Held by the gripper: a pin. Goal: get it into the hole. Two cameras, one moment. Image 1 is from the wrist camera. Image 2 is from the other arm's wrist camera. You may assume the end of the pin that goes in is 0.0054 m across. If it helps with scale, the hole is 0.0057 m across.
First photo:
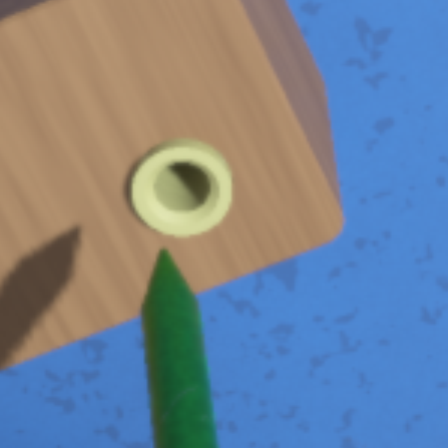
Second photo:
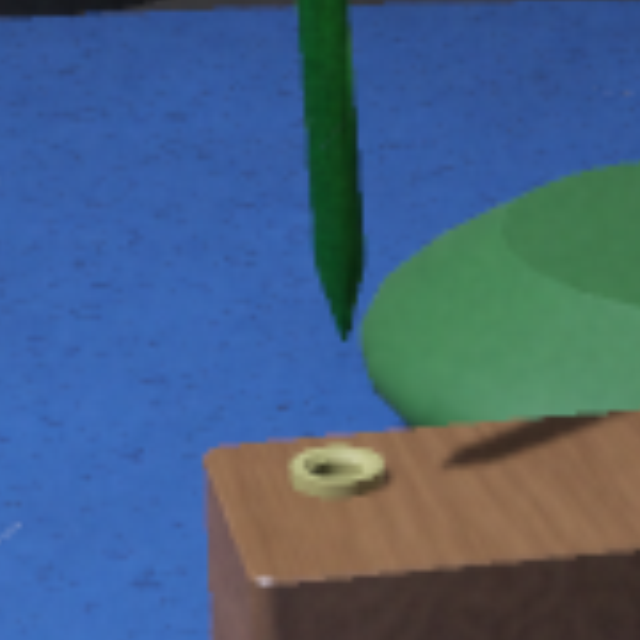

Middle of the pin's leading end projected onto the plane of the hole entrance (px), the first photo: (164, 168)
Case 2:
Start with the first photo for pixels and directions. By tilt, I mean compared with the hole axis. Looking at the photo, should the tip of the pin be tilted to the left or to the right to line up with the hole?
To the right.
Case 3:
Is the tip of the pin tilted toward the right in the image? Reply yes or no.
no
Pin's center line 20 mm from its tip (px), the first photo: (181, 405)
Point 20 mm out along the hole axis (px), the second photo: (334, 292)
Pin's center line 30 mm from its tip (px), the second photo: (326, 58)
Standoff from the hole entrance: 16 mm
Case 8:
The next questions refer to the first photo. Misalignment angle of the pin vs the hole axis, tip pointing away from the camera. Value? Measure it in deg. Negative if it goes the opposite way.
-9
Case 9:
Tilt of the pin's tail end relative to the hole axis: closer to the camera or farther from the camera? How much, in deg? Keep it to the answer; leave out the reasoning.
Farther, 9 degrees
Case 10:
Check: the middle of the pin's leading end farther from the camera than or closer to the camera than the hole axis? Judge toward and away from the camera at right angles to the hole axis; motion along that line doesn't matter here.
Closer
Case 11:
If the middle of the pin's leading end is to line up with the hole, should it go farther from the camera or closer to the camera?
Farther
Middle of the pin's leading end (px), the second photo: (344, 339)
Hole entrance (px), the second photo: (337, 464)
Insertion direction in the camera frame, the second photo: [0.03, 0.85, 0.53]
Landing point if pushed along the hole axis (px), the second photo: (347, 475)
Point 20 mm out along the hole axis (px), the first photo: (182, 301)
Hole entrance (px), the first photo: (182, 192)
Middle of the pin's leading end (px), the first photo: (163, 250)
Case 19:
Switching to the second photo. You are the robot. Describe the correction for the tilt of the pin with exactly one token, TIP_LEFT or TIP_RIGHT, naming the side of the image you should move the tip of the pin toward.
TIP_LEFT
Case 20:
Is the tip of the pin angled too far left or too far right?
Too far right
